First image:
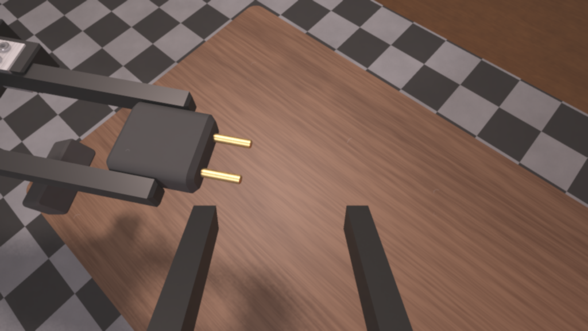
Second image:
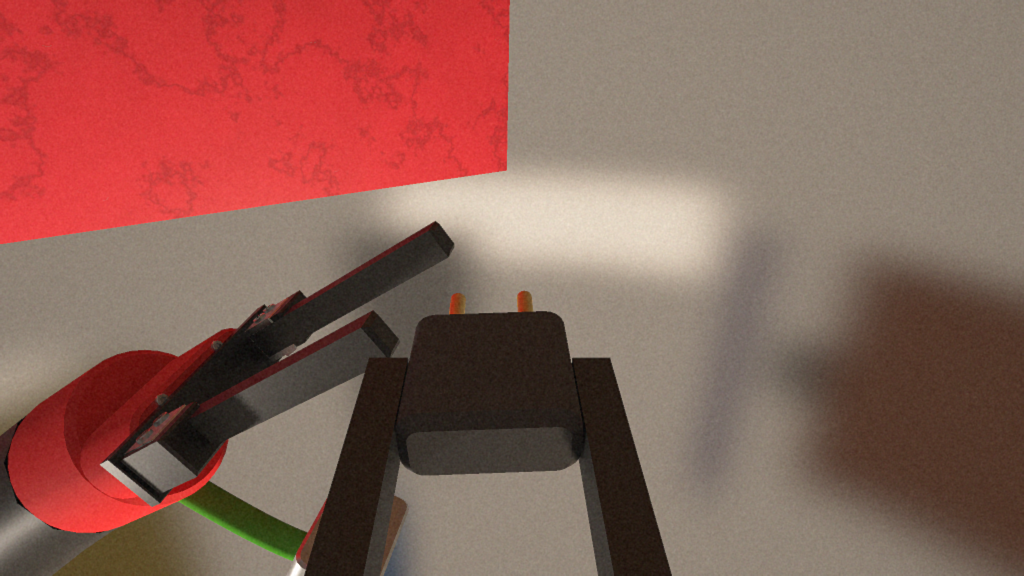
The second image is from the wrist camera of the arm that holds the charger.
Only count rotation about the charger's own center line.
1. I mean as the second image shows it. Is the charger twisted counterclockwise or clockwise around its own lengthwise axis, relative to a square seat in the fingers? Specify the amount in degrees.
counterclockwise, 3 degrees
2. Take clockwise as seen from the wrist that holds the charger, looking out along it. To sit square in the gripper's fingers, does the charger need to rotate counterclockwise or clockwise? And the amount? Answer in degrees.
clockwise, 3 degrees
